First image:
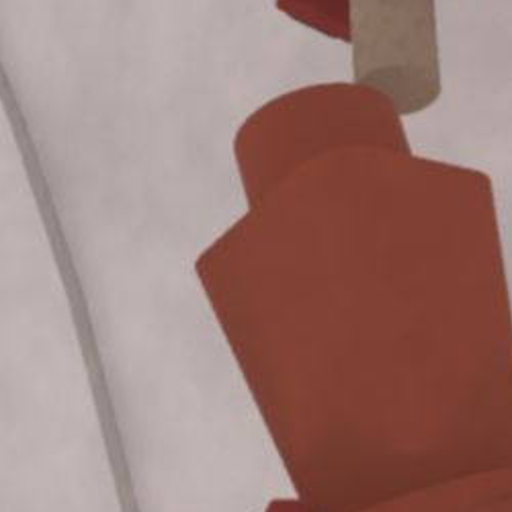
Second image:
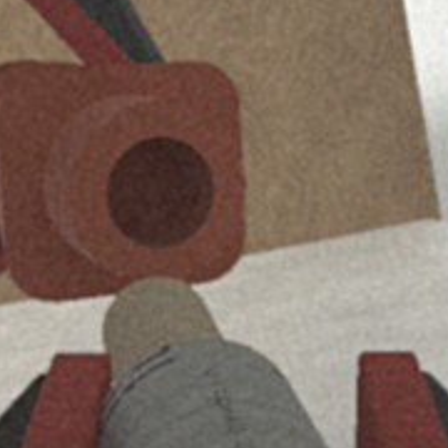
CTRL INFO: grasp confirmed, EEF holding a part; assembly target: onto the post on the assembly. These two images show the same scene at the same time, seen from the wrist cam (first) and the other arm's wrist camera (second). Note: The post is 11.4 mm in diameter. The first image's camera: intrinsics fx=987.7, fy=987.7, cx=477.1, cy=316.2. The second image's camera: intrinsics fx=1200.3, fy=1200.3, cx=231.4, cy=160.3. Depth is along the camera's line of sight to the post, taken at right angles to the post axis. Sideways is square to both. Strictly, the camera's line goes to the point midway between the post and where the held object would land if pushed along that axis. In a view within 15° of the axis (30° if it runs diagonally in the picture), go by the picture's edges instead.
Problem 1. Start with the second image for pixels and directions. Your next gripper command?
Tilt the part's tail end 12.1° right and 4.9° toward the camera, pivoting on its leading end. Shift the part 6.5 mm left and 10.1 mm away from the camera. Then push it straight on.
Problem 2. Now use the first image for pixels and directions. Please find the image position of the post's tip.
x=398, y=95
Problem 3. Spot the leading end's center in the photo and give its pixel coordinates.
x=316, y=132
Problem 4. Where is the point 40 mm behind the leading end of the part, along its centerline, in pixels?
x=409, y=442
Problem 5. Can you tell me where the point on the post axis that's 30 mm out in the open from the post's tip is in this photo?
x=411, y=310
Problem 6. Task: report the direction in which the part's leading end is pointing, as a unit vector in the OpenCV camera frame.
[-0.30, -0.90, 0.32]
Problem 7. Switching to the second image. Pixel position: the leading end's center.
x=160, y=192
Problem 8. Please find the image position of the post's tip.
x=155, y=326
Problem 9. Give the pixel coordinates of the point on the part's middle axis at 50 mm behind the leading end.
x=56, y=154
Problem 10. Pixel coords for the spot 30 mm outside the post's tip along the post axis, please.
x=119, y=235
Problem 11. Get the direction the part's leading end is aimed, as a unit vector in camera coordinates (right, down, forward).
[0.36, 0.09, -0.93]
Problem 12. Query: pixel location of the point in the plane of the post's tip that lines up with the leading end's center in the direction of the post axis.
x=174, y=216
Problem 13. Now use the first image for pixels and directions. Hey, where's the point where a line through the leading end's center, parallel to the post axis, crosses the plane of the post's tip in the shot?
x=314, y=70
